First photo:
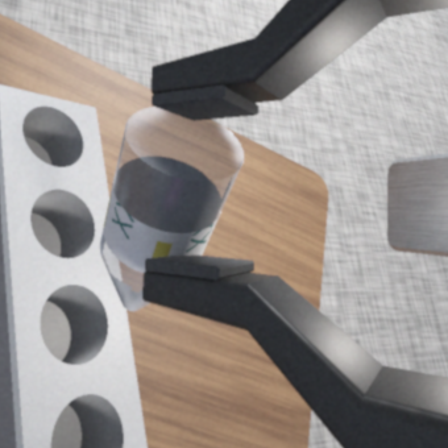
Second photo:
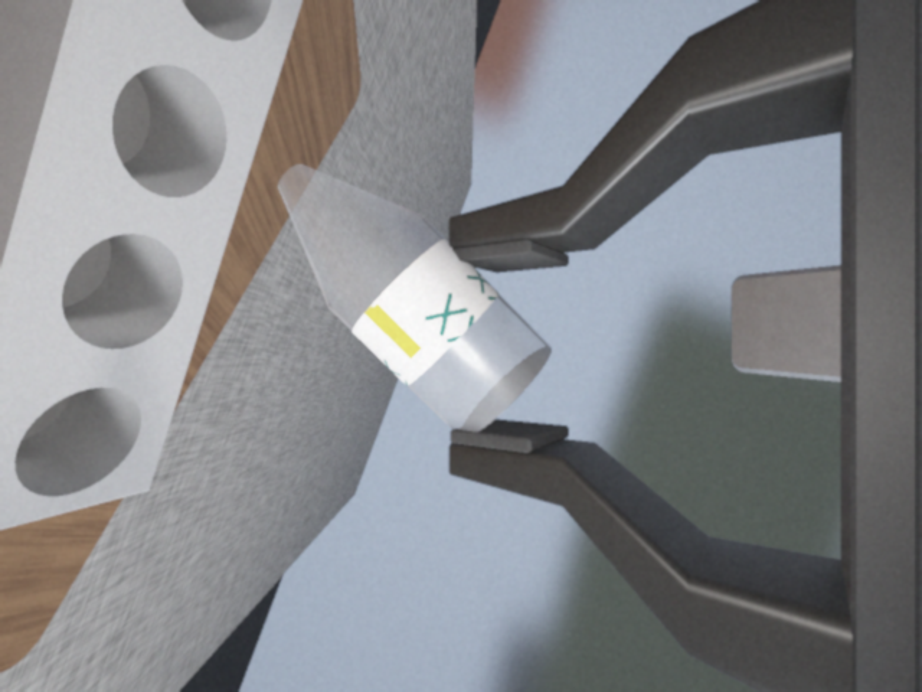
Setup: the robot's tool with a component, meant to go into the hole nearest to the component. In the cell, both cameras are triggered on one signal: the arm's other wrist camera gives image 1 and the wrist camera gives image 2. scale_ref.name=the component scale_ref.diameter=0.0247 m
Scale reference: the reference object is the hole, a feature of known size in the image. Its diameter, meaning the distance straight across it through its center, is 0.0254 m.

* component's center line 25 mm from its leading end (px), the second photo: (387, 273)
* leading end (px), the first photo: (132, 301)
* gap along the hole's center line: 30.9 mm
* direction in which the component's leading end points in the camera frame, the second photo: [-0.70, -0.71, -0.07]
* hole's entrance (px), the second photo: (175, 135)
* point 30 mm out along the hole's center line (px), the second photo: (288, 170)
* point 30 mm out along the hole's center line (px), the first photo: (131, 305)

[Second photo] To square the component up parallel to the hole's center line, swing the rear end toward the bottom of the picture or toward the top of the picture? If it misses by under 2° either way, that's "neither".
up

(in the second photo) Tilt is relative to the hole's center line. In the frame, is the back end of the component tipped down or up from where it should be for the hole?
down
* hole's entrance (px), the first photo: (75, 323)
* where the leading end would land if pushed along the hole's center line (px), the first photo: (75, 320)
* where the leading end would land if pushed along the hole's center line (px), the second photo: (174, 139)
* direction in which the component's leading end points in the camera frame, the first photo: [-0.22, 0.74, 0.64]
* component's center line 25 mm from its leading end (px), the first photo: (151, 243)

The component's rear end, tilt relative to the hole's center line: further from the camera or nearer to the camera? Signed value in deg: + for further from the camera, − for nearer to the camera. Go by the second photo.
+17

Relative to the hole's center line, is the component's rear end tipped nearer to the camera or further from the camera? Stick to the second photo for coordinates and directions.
further
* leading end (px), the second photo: (290, 176)

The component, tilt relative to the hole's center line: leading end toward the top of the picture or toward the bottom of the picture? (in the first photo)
down

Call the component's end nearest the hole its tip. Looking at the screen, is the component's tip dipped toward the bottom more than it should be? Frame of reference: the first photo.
Yes
